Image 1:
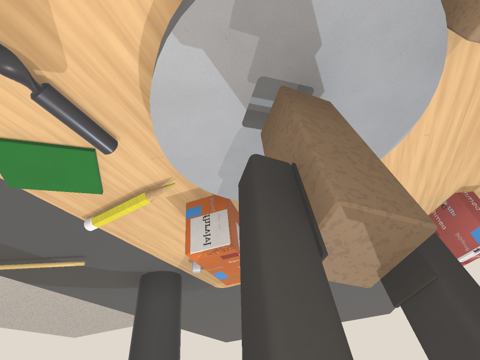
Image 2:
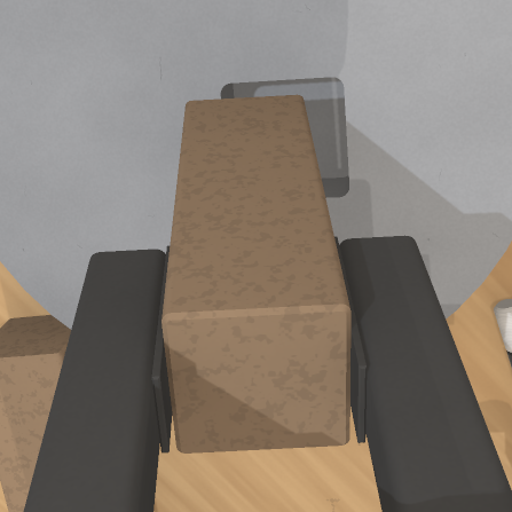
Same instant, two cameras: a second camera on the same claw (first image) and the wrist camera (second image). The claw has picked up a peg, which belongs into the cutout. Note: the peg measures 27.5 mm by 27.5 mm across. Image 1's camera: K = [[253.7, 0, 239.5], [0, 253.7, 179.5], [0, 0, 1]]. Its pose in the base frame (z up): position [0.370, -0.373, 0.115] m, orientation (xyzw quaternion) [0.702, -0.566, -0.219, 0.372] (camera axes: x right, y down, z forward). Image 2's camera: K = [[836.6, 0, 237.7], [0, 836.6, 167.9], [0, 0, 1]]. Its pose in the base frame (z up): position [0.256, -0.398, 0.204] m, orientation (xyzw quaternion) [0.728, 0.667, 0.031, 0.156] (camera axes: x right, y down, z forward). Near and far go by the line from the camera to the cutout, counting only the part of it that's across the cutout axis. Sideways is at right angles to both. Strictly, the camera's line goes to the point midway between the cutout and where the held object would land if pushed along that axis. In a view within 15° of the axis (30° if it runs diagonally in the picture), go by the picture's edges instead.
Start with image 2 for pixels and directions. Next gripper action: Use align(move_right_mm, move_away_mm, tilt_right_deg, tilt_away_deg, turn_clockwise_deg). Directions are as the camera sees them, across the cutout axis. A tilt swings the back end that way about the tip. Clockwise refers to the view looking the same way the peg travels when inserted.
align(7.1, -4.6, -14, -5, -3)
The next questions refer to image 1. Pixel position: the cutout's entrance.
(276, 108)
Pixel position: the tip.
(294, 119)
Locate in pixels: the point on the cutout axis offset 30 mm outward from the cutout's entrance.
(290, 148)
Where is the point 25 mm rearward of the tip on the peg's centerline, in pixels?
(305, 142)
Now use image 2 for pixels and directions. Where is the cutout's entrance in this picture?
(285, 140)
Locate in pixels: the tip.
(247, 149)
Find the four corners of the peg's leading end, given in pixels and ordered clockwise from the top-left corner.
(188, 102), (300, 96), (302, 194), (196, 200)
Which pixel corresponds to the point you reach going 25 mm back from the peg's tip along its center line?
(249, 200)
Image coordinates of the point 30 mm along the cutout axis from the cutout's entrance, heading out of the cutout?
(269, 174)
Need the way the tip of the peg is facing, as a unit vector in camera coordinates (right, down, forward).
[-0.01, -0.45, 0.89]
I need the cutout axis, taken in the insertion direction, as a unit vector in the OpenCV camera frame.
[0.16, -0.27, 0.95]
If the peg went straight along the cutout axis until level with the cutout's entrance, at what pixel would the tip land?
(251, 142)
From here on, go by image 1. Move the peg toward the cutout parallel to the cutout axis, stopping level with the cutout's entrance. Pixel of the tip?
(291, 110)
